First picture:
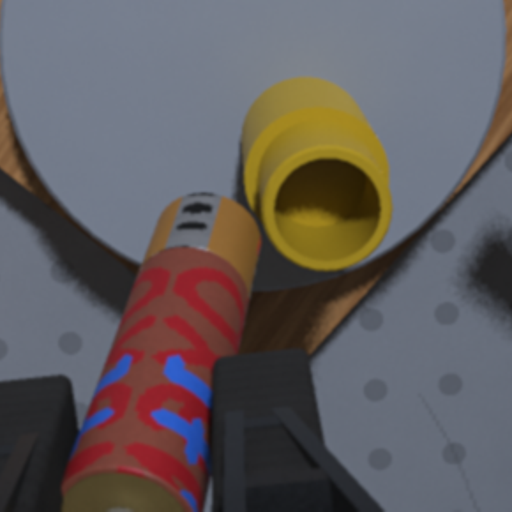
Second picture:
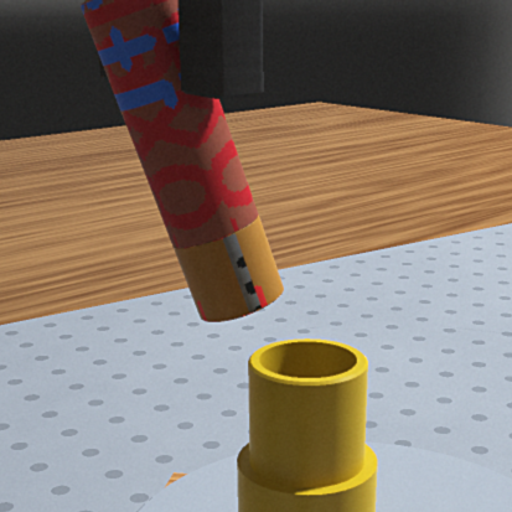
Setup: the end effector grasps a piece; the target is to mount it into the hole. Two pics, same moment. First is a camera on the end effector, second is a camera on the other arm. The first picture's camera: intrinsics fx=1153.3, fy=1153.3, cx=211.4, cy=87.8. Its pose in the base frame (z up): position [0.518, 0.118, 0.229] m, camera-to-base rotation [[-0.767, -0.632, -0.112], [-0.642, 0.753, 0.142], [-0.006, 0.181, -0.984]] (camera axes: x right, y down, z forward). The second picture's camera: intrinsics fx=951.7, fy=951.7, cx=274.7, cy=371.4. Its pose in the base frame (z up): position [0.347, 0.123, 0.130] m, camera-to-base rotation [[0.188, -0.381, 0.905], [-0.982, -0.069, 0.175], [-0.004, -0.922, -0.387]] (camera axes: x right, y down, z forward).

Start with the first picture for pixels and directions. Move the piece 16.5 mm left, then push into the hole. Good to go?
No. That move goes the wrong way. Swing the piece's rear end 11° right and 15° towards the camera, pivoting on its leading end. Shift the piece 16.5 mm right. Then slide it straight in.
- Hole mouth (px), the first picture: (327, 209)
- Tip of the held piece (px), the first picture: (208, 236)
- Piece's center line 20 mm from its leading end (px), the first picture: (181, 329)
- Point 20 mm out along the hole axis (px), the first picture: (342, 257)
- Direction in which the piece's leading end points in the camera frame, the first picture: [0.16, -0.44, 0.88]
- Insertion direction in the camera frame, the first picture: [0.01, -0.18, 0.98]
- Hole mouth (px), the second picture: (308, 359)
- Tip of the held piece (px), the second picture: (242, 304)
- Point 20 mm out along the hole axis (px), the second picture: (309, 228)
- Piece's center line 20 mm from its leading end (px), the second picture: (199, 186)
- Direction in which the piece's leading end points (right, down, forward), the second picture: [0.32, 0.88, 0.37]
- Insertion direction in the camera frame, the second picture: [0.00, 0.92, 0.39]
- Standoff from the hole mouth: 4.3 mm
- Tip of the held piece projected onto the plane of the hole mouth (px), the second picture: (243, 329)
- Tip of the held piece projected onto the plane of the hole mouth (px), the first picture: (208, 227)
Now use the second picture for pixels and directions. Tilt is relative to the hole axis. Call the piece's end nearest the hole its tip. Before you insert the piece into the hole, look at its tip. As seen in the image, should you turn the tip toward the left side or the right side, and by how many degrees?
The left side, 18 degrees
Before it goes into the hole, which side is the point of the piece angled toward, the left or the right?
It's angled toward the right.
